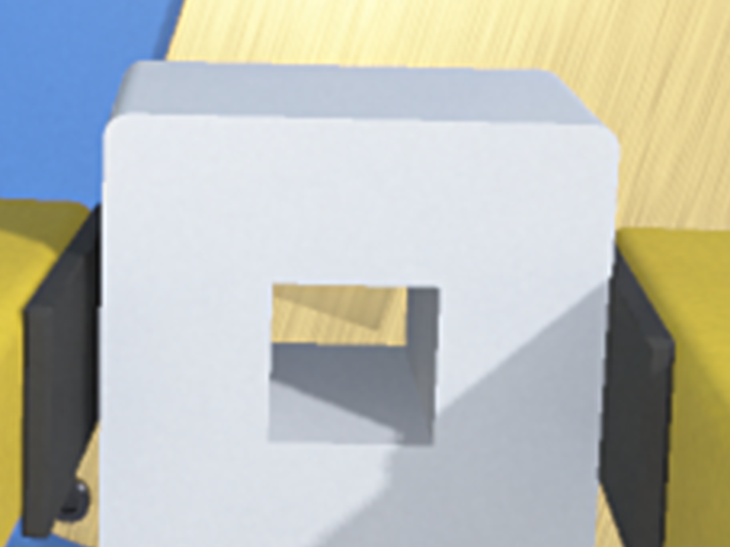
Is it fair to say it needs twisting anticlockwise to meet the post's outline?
No
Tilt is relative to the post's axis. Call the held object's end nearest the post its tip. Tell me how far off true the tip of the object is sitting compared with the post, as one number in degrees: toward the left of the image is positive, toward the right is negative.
4.5°
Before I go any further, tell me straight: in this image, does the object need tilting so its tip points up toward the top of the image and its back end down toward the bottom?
No
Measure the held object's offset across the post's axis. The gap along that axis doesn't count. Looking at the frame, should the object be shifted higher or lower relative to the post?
Higher
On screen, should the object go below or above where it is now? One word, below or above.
above
